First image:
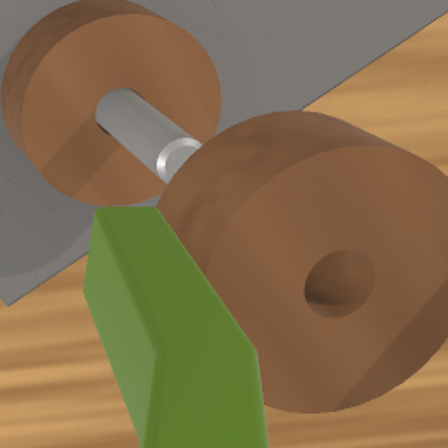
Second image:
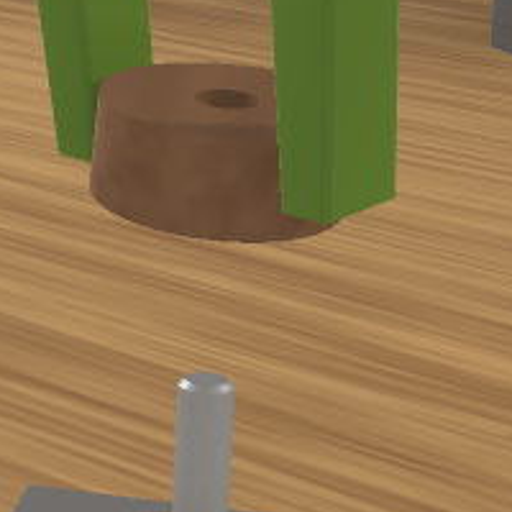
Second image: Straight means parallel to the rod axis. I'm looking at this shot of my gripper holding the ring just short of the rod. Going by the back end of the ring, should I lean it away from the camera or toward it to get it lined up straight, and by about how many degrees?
Away from the camera, 4°
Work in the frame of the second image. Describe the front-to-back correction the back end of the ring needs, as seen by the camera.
Leaning away from the camera
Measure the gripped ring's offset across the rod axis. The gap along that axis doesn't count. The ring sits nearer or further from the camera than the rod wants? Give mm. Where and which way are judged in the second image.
Nearer, 0.8 mm.
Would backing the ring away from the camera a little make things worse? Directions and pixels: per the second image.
No
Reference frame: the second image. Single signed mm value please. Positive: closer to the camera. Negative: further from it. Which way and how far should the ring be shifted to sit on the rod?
-0.8
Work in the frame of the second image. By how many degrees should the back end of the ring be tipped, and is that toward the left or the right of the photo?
4°, toward the left.
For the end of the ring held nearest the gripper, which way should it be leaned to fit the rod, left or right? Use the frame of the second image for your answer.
left
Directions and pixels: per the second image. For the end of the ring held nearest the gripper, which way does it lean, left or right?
right
